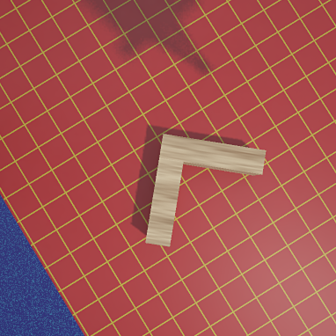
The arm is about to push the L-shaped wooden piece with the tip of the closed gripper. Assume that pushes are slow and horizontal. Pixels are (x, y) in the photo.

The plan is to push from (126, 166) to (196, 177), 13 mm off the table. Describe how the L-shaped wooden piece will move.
It slides along with almost no turn.
